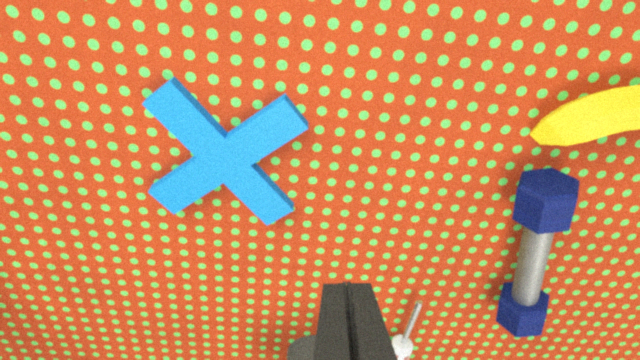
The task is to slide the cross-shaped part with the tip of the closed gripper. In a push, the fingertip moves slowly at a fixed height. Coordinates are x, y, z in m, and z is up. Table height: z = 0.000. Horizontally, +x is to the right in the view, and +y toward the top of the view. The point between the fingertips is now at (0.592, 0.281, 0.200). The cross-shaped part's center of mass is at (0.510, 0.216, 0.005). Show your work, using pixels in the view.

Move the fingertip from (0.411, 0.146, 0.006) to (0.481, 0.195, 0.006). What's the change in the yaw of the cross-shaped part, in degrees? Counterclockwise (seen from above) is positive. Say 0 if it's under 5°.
Center of mass: (225, 158)
Path: (124, 225) to (193, 179)
The line of the push goes through the center of mass.
That leaves almost no lever to turn it.
Answer: 0
